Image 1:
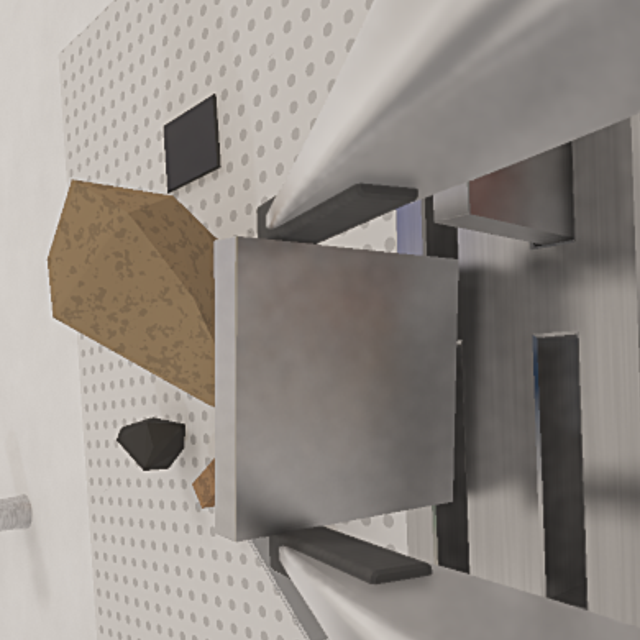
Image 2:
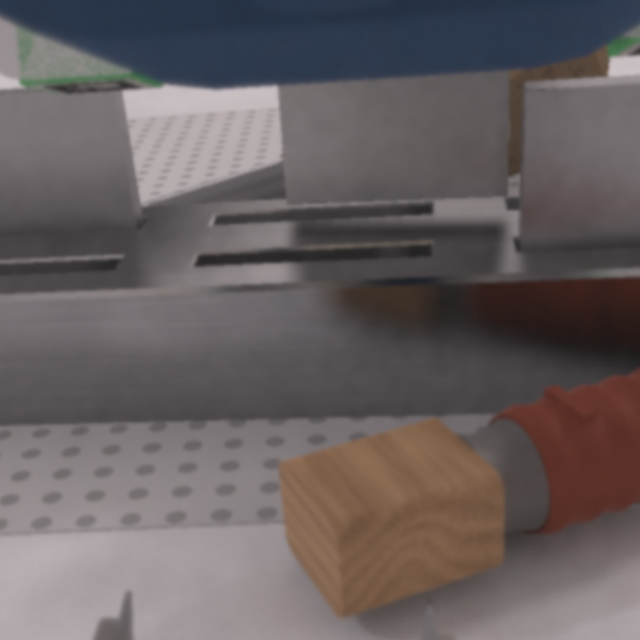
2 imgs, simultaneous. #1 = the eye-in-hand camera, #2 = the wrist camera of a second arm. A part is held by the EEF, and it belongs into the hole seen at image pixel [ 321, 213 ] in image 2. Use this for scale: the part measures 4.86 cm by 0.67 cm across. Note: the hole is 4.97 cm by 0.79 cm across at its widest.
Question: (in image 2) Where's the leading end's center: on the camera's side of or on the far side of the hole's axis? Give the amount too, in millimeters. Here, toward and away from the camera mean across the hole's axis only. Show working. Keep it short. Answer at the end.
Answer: Image 2: leading end at (396,197), hole at (321,213)
Image 1: leading end at (443,381), hole at (447,463)
Let g be the gap along the axis, d the offset away from image 2's camera, and s the offset to the right in image 2
s ≈ 17.1 mm
In image 2 it looks 2.1 mm out along the axis: 0.95 g + 0.32 d - 0.01 s = 2.1
In image 1 it looks -2.3 mm out along the axis: 0.59 g + 0.8 d - 0.1 s = -2.3
Solving: g = 3.5 mm, d = -3.3 mm
Answer: Camera's side, 3.3 mm
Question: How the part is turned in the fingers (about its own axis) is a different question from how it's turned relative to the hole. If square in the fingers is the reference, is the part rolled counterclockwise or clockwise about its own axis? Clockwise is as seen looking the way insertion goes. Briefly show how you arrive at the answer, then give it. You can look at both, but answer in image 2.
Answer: Across its leading end, its midline runs from (289,201) to (507,193)
Square in the fingers, that would run from (288,203) to (507,191)
So it's rolled about 5° clockwise
Answer: Clockwise
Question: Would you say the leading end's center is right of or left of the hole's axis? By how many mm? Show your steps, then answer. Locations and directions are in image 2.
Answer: Leading end at (396,197), hole at (321,213)
Gap along the axis ≈ 3.6 mm
Pushed straight in, it lands at (396,212)
Its miss has a component of 75.9 px right
Scale that way ≈ 4.44 px/mm
Offset = 75.9 / 4.44 = 17.1 mm
Answer: Right, 17.1 mm
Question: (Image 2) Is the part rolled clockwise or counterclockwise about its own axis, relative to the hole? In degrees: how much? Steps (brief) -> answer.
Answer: Across its leading end, its midline runs from (289,201) to (507,193)
Matched to the hole, that would run from (288,203) to (507,191)
So it's rolled about 5° clockwise
Answer: Clockwise, 5 degrees
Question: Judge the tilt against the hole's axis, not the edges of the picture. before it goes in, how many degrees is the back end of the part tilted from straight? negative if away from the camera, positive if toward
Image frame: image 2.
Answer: -6°
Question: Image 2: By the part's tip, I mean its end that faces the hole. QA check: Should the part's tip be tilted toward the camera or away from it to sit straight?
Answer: The tip should be tilted 6° away from the camera.
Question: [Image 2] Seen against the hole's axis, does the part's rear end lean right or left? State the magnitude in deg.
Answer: 0 degrees
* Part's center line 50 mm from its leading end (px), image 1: (234,389)
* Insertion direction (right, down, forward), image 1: [0.74, -0.03, 0.67]
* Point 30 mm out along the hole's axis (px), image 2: (311,77)
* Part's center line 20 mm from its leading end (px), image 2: (393,103)
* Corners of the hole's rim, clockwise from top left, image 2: (216,212), (430,202), (431,213), (211,224)
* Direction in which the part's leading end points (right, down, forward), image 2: [0.08, 0.90, 0.44]
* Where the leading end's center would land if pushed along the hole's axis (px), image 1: (453,380)
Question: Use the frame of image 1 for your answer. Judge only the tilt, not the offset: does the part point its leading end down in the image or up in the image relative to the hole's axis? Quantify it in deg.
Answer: 0 degrees
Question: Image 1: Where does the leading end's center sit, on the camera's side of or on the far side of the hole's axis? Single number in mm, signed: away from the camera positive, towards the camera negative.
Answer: -3.9
